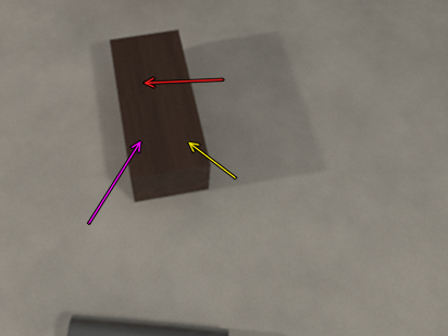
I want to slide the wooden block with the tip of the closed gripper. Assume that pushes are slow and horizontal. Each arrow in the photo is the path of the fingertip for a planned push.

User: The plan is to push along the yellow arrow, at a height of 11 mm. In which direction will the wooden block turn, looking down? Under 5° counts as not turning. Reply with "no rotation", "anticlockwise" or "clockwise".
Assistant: clockwise
